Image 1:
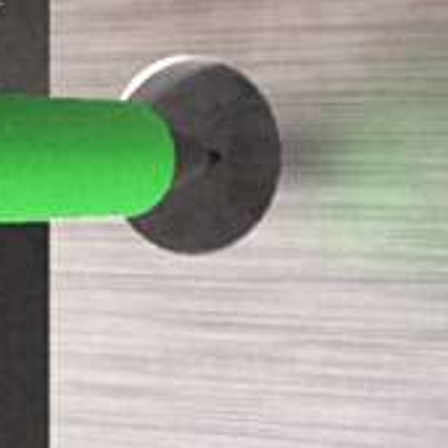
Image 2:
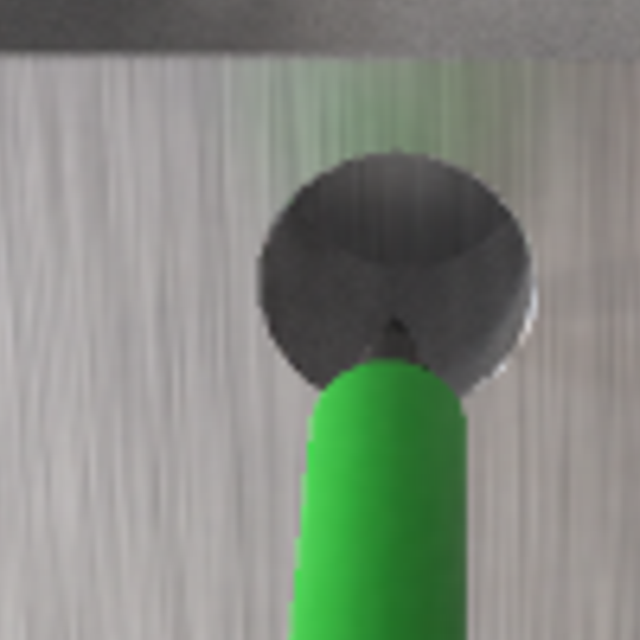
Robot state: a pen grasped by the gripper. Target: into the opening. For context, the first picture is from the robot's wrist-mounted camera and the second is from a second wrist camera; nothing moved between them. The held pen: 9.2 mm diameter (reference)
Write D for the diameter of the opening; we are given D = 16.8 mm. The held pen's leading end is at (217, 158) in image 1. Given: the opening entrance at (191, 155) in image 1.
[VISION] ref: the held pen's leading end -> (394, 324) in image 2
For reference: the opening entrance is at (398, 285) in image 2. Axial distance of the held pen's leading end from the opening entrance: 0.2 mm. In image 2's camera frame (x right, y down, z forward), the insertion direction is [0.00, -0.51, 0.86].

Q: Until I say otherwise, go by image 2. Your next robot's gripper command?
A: It's lined up and straight, so push it straight in.
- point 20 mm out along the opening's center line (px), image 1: (70, 154)
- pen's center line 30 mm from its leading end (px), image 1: (28, 158)
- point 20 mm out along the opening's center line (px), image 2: (391, 421)
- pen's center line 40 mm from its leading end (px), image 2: (378, 630)
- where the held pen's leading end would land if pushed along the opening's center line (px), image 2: (394, 323)
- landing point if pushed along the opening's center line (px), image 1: (217, 158)
